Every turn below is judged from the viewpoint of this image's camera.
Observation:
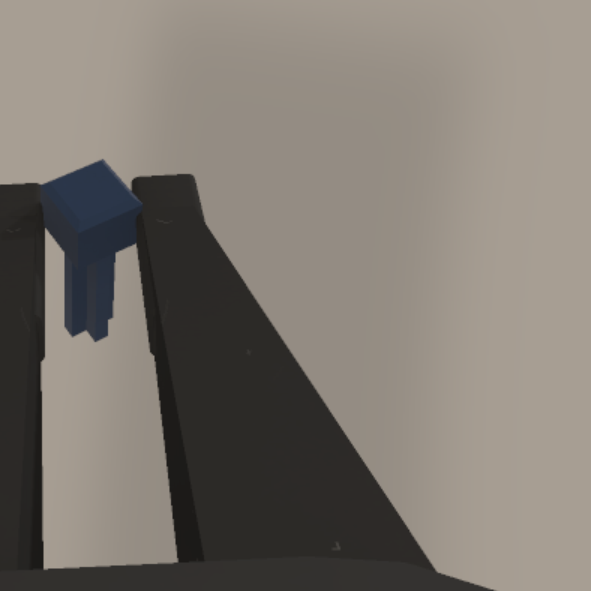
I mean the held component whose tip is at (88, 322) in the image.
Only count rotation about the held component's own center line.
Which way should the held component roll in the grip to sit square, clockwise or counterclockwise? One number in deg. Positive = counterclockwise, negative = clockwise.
-29
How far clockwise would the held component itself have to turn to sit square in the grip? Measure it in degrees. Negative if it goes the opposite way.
29
